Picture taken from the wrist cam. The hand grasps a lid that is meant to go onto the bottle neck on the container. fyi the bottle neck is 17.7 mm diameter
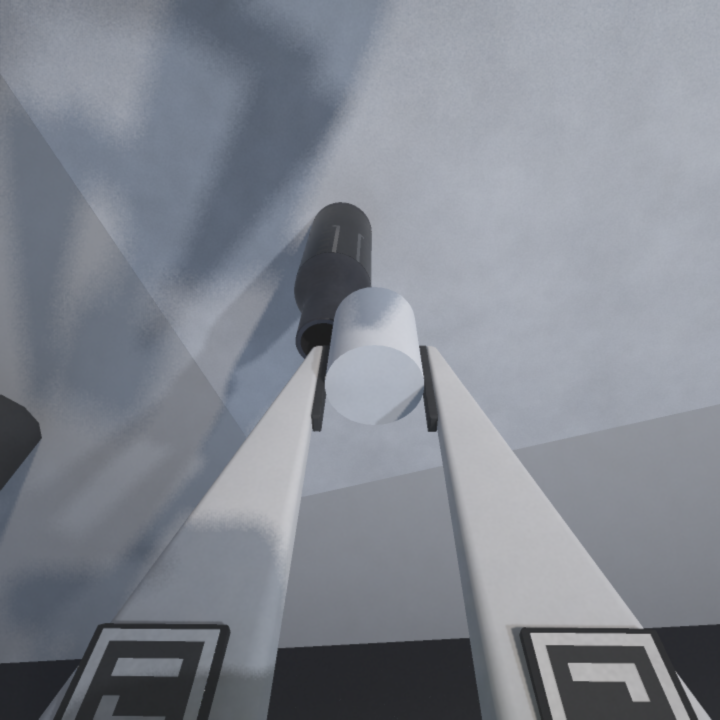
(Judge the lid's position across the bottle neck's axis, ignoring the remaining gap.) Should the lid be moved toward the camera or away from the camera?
away from the camera

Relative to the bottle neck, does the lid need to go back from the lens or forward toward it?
Back from the lens, 9.5 mm.

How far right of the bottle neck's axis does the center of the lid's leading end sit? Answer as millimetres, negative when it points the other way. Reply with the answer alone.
14.0

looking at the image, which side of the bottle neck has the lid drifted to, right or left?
right
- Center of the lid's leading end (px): (374, 323)
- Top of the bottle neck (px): (324, 343)
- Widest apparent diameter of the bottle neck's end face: 59 px
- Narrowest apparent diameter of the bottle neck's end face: 49 px
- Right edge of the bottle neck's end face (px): (354, 346)
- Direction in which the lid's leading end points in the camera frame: [0.01, -0.55, 0.83]
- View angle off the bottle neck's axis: 34 deg
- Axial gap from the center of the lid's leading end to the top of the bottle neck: 1.9 mm
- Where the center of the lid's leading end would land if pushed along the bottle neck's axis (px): (374, 320)
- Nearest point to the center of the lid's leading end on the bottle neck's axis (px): (324, 347)
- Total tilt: 2 deg
